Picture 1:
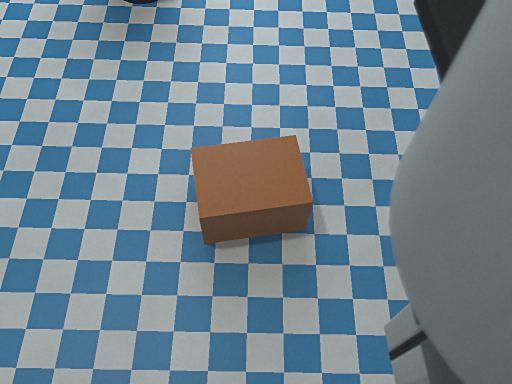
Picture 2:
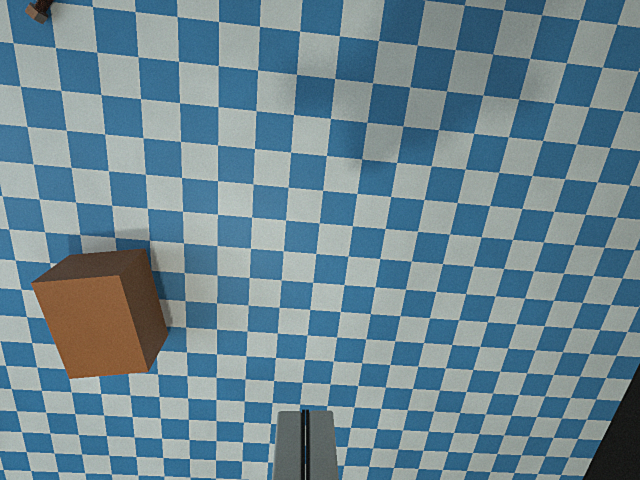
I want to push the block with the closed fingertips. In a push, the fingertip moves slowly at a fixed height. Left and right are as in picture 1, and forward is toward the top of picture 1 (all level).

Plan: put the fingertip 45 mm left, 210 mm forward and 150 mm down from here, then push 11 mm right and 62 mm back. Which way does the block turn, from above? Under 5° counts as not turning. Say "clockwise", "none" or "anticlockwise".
clockwise
